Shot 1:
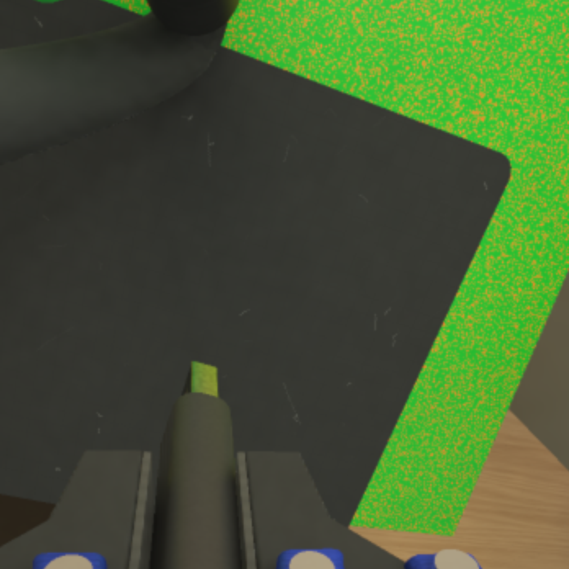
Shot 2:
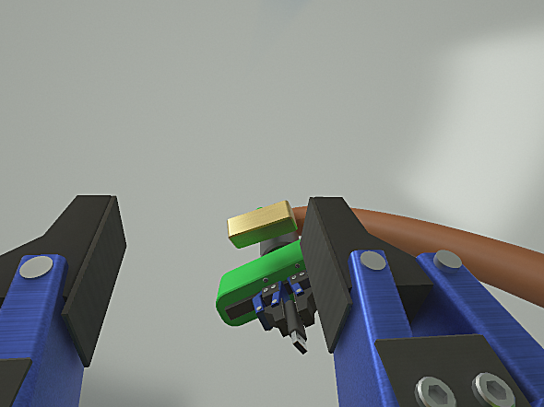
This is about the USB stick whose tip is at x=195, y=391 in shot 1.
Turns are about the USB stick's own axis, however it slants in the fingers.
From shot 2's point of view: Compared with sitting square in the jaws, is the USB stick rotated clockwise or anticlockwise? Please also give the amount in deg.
anticlockwise, 15°
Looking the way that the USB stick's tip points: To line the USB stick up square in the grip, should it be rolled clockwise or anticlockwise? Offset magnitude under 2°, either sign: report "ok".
anticlockwise
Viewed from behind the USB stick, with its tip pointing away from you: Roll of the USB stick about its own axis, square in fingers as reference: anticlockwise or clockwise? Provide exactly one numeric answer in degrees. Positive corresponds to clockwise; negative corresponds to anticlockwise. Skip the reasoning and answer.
15
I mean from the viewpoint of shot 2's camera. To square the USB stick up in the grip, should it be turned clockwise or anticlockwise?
clockwise
